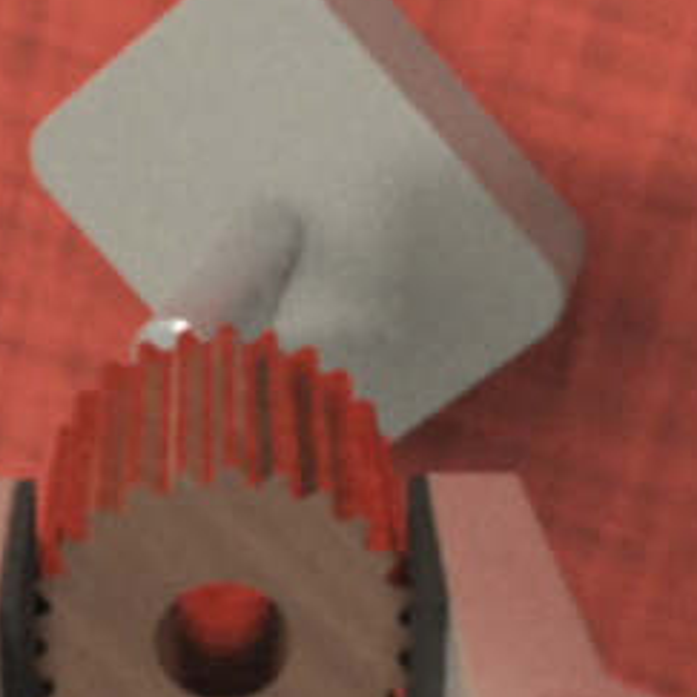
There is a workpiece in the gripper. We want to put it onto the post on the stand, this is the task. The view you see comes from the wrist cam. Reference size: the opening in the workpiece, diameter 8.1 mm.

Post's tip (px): [170, 361]
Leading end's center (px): [221, 482]
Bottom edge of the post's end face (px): [170, 393]
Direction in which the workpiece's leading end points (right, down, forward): [0.00, -0.35, 0.94]
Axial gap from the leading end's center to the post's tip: 47.7 mm
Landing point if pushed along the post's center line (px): [381, 229]
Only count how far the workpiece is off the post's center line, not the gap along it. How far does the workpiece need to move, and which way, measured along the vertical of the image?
14.9 mm toward the bottom
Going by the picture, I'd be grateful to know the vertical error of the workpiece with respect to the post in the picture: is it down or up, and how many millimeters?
Up, 14.9 mm
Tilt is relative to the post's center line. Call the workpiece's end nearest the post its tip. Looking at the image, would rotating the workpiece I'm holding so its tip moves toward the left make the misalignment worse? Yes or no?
Yes
